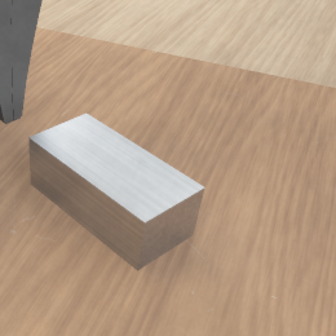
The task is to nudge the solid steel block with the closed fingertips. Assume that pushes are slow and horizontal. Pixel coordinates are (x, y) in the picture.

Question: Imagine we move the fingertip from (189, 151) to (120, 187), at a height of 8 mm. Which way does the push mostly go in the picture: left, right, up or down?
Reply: left

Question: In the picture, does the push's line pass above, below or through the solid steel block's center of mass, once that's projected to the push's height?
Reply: Through it

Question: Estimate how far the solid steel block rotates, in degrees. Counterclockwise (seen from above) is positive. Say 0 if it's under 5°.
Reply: 0
